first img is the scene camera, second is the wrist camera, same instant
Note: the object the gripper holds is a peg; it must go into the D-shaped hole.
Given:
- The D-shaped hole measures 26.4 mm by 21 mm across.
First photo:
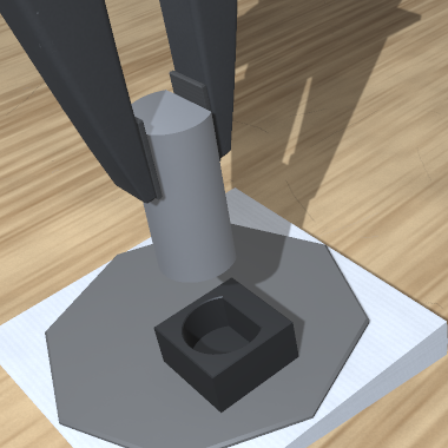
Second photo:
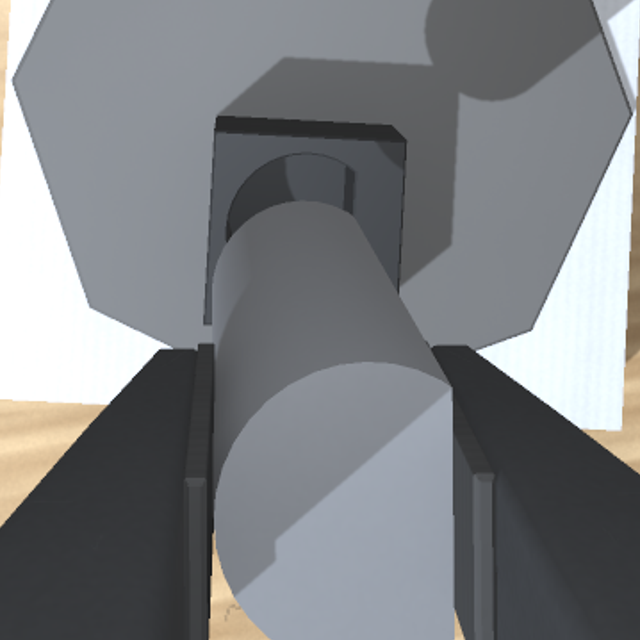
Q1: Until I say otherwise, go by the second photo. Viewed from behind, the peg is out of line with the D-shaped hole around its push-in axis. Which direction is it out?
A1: Counterclockwise
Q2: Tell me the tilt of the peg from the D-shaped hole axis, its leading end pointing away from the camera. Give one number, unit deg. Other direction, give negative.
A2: -1
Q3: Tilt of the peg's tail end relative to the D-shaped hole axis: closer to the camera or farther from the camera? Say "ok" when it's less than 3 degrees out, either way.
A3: ok
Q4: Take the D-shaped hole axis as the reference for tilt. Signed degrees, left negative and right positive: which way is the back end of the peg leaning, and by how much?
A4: +2°
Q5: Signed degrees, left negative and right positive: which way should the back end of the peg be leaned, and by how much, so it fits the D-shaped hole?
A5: -2°
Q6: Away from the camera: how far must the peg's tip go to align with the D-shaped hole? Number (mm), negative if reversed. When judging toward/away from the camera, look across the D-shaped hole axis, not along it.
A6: 1.1
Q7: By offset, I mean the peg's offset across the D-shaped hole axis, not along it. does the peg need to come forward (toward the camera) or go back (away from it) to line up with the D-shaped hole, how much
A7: back, 1.1 mm
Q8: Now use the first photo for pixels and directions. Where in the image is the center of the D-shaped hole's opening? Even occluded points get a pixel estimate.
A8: [222, 324]
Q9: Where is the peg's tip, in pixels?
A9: [197, 255]
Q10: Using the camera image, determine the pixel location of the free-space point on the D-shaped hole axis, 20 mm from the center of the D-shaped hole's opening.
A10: [211, 278]
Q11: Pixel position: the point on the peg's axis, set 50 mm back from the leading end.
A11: [169, 116]
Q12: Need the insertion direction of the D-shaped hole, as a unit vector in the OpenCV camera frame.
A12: [0.12, 0.80, 0.59]
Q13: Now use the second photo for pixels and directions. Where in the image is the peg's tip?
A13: [302, 292]
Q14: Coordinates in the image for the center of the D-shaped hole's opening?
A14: [305, 232]
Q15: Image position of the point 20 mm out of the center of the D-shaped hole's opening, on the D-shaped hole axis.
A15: [315, 270]
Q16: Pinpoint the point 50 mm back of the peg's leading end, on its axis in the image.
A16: [363, 504]
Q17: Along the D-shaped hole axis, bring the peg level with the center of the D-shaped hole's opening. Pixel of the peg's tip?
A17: [290, 229]
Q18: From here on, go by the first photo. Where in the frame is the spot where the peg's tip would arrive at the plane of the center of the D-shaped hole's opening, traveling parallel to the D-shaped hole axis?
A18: [215, 327]
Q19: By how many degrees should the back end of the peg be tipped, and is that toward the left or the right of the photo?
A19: 2°, toward the left.
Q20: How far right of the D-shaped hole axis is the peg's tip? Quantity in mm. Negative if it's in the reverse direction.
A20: -2.5
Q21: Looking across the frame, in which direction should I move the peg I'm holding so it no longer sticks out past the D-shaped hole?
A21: To the right.
